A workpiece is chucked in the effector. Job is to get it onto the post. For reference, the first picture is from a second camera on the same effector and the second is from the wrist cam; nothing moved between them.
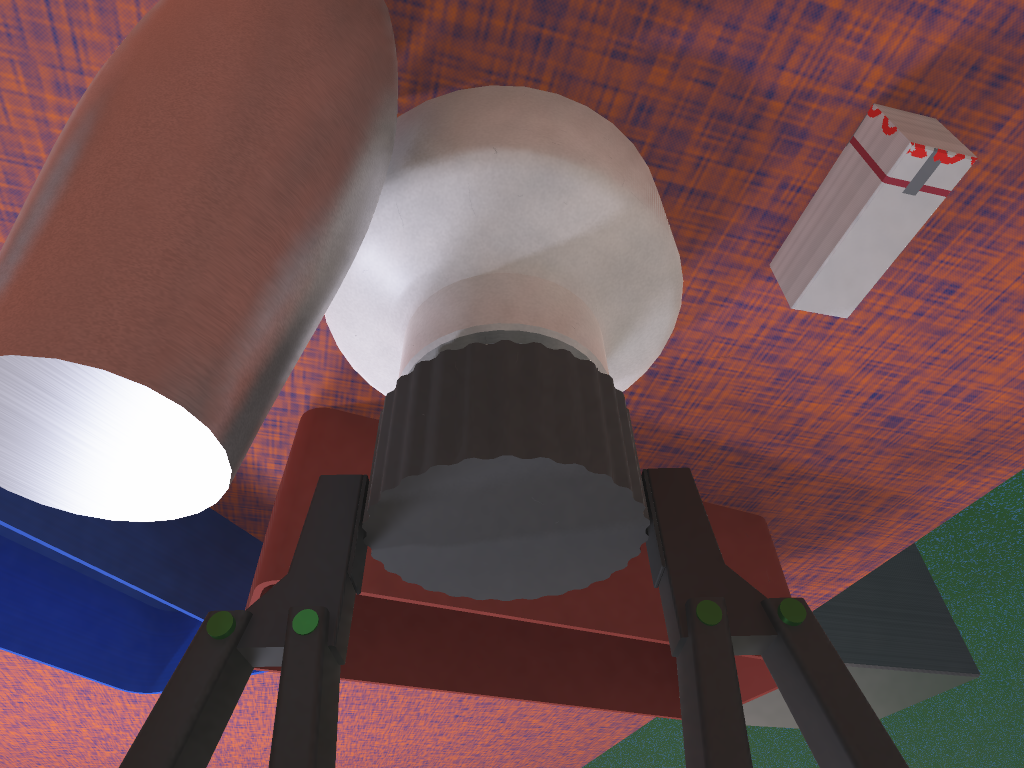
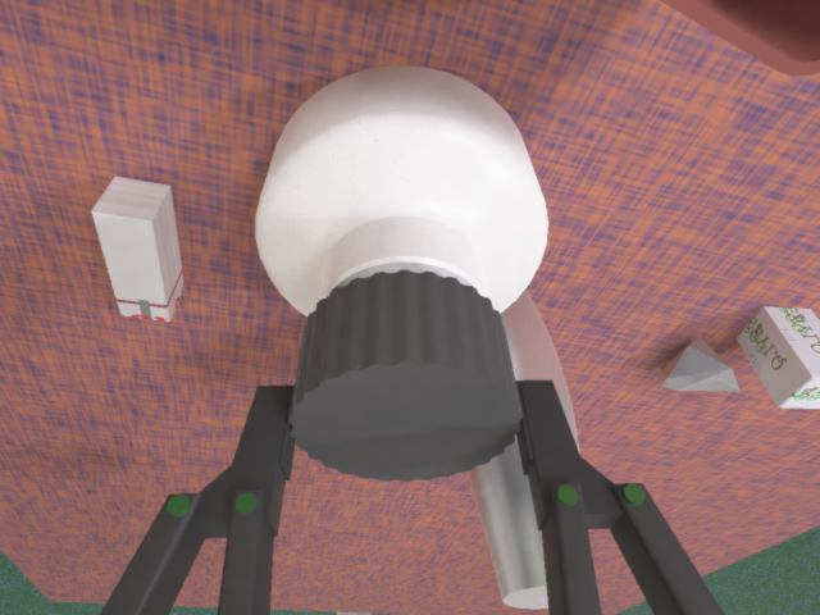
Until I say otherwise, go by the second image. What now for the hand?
It's lined up and straight, so slide it straight on.

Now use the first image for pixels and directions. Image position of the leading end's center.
[505, 430]

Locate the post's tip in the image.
[504, 406]

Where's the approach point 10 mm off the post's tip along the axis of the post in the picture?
[504, 438]

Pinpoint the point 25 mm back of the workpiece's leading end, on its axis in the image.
[506, 521]

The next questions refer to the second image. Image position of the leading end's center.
[404, 343]

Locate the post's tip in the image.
[404, 324]

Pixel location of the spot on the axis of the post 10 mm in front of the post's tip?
[404, 349]

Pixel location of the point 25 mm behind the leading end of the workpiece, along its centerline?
[406, 416]

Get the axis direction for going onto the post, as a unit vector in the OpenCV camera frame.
[-0.02, -0.73, 0.68]

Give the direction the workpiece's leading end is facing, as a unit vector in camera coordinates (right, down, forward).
[-0.03, -0.73, 0.68]

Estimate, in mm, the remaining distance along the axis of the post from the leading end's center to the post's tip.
8 mm

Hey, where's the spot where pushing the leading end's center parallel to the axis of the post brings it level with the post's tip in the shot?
[404, 324]

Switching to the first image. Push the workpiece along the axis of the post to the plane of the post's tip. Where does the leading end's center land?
[504, 406]
